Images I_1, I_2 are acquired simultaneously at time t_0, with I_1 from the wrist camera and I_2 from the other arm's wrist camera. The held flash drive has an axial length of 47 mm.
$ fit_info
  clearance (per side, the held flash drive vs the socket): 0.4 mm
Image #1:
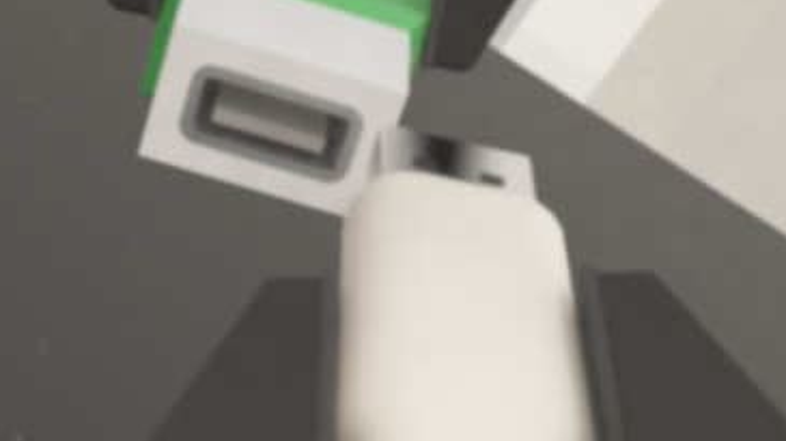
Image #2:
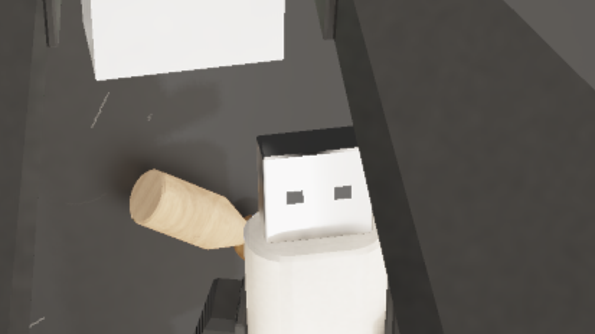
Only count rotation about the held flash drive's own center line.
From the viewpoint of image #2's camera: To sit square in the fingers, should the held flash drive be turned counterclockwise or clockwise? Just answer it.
Clockwise
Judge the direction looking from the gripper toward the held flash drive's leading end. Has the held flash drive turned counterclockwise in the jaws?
No
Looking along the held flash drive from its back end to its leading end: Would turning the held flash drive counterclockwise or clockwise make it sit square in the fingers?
Counterclockwise
